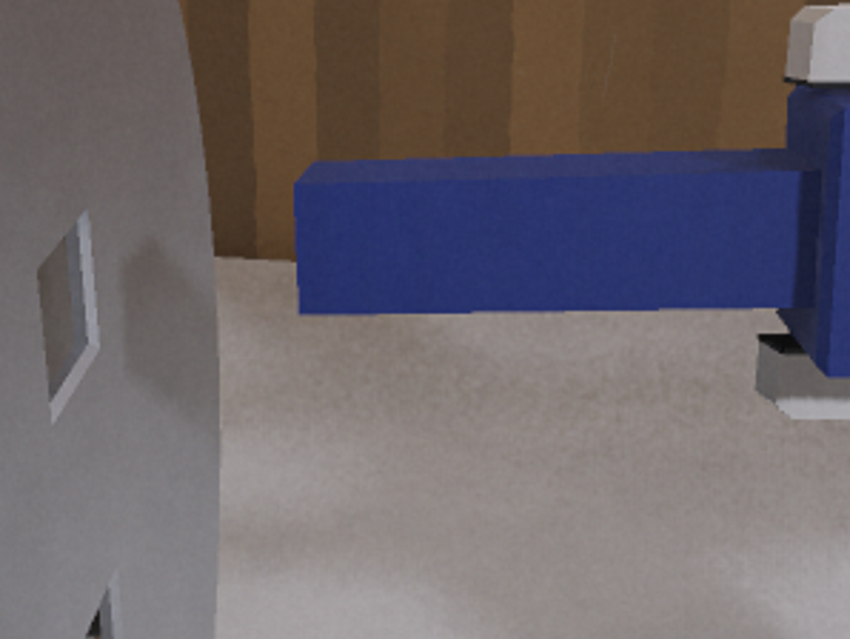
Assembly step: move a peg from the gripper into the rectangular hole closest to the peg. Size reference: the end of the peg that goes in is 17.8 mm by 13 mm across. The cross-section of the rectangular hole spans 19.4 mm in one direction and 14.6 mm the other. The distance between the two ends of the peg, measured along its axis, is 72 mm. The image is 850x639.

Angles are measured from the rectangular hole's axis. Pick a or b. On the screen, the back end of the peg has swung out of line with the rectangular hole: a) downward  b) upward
b
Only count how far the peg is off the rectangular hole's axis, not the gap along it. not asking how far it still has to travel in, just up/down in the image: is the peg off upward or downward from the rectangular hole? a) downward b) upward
b
